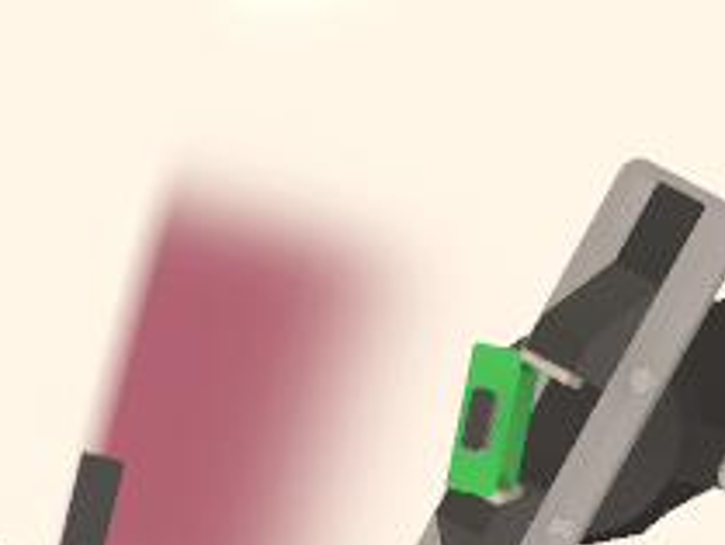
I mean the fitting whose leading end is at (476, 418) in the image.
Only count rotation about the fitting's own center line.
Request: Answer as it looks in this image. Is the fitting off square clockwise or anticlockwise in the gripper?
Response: Anticlockwise
